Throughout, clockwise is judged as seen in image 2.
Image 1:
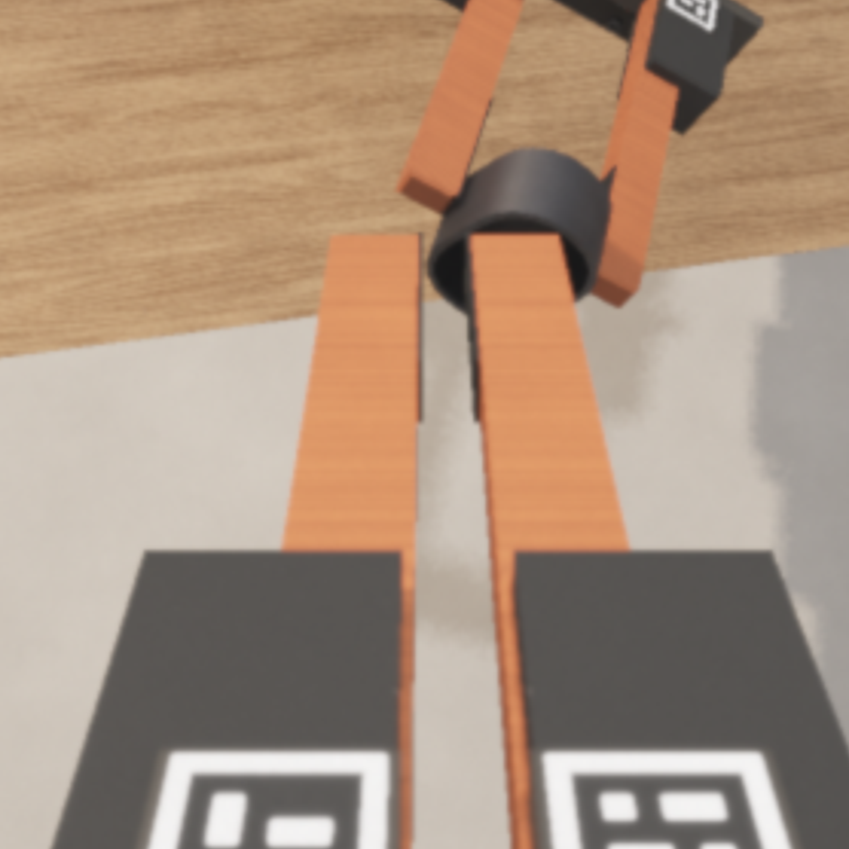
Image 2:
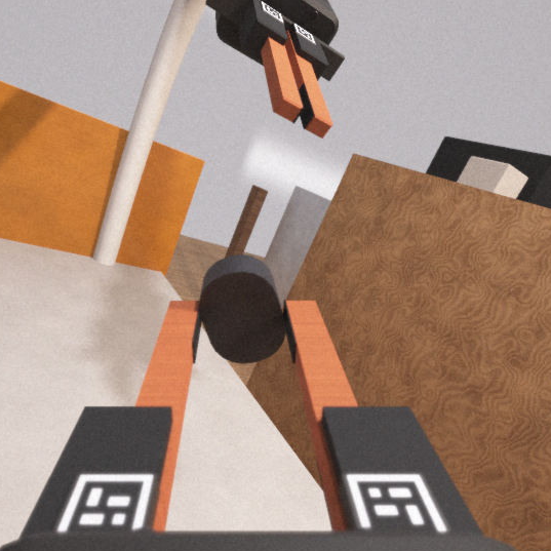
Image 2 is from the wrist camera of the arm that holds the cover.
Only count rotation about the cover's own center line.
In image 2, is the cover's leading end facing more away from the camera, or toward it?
Away
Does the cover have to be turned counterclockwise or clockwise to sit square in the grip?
Clockwise
